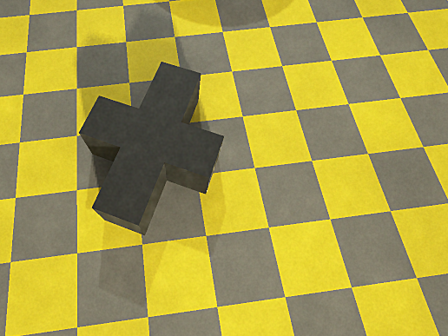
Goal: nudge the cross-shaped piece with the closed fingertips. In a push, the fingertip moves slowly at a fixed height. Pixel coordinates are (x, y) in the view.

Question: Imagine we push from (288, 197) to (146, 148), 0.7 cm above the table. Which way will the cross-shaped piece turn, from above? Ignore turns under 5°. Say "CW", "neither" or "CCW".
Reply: neither
